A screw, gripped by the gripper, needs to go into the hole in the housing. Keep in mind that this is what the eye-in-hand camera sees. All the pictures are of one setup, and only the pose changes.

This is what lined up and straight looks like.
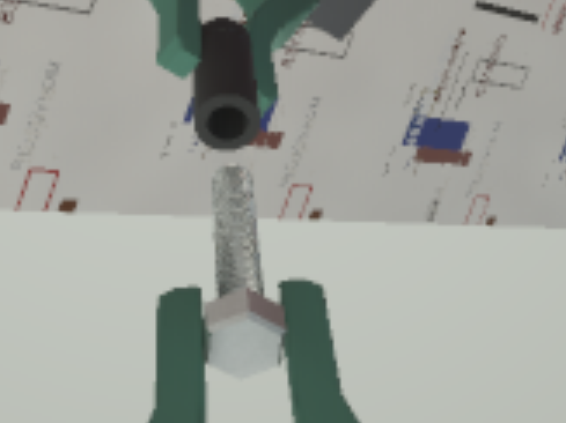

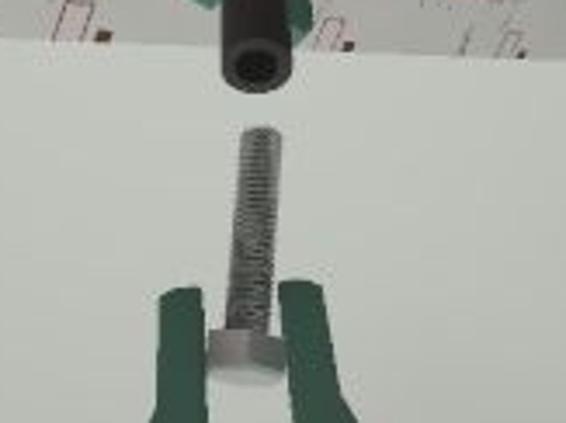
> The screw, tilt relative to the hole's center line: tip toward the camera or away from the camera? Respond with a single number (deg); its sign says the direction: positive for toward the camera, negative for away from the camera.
19.7

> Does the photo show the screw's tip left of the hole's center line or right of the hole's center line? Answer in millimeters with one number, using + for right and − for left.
0

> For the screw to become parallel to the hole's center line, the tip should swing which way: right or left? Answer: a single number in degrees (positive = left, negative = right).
5.9

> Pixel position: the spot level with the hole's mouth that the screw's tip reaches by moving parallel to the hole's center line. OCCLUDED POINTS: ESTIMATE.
[259, 82]

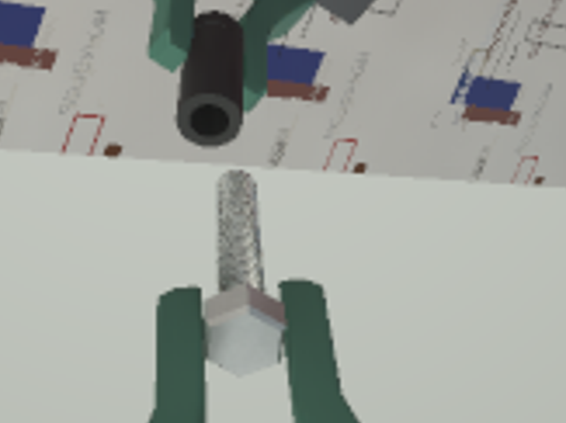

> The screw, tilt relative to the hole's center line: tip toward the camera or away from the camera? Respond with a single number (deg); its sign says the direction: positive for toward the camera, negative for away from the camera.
-6.3

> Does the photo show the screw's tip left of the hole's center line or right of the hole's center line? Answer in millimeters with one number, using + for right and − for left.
4

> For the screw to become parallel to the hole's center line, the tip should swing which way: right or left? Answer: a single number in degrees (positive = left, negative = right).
-2.5

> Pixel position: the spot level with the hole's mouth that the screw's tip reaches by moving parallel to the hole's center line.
[237, 119]

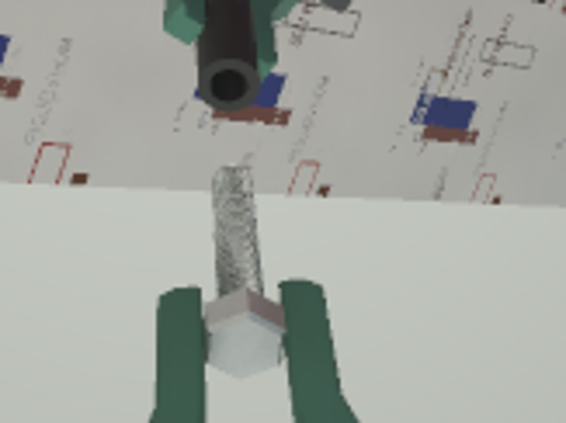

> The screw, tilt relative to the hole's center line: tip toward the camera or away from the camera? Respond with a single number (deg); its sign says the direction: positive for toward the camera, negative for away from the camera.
-1.0

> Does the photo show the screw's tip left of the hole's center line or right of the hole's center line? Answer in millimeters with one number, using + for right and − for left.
0

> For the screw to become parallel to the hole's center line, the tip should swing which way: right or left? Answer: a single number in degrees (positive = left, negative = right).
-0.8

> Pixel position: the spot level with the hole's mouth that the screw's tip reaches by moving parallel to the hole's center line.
[226, 80]

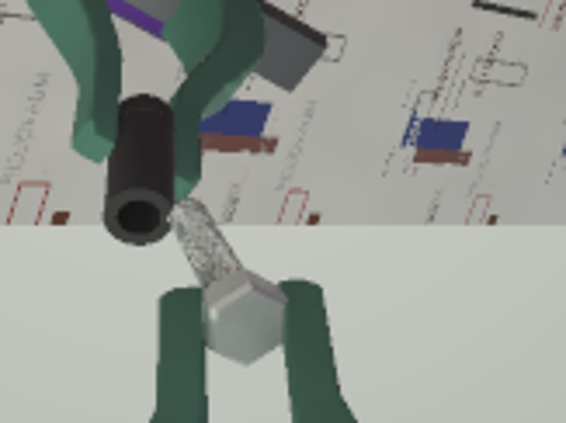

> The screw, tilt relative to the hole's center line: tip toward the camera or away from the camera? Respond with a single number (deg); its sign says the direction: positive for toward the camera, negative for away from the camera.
-16.4

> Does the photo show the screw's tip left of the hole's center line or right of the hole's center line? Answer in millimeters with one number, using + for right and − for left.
7

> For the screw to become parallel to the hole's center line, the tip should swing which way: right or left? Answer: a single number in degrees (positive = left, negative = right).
-12.3

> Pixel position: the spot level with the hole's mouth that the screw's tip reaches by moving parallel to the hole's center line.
[187, 211]
